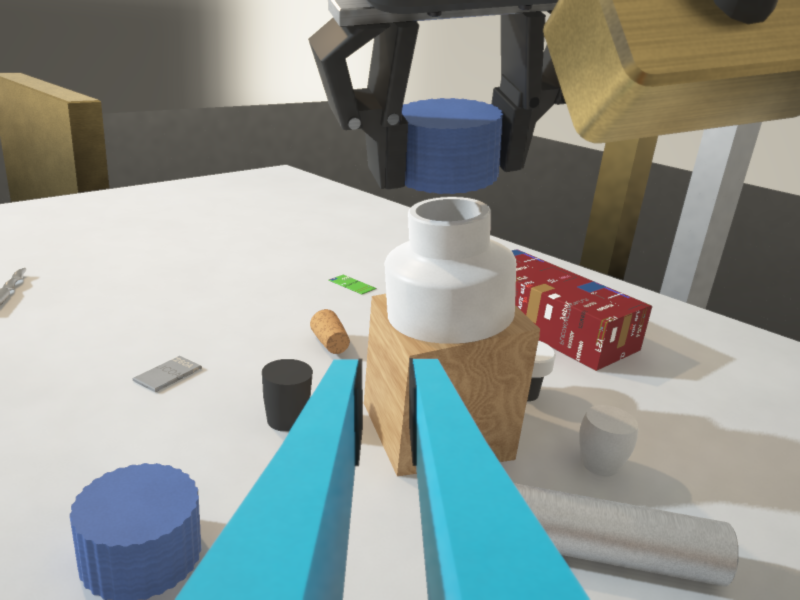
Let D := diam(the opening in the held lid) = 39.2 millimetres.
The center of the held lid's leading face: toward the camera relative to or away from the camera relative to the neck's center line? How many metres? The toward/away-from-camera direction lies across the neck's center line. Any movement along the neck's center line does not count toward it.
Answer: toward, 0.0044 m

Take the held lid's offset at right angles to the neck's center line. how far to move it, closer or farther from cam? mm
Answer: farther, 4.4 mm
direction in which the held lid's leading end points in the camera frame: [0.02, 0.85, 0.52]
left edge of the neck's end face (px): (409,210)
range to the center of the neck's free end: 30.3 cm
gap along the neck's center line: 0.0179 m
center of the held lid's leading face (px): (446,173)
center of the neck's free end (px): (449,209)

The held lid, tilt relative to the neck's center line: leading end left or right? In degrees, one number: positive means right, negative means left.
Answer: -2

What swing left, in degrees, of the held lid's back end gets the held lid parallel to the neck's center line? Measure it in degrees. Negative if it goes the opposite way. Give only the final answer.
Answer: 2
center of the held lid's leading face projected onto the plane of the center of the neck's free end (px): (447,213)
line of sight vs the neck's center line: 71 deg
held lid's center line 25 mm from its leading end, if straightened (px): (445,115)
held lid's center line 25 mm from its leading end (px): (447,116)
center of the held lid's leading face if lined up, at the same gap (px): (448,170)

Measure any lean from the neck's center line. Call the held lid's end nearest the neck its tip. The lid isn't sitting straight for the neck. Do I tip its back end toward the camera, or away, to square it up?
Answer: Away

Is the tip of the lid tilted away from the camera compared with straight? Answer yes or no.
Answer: yes
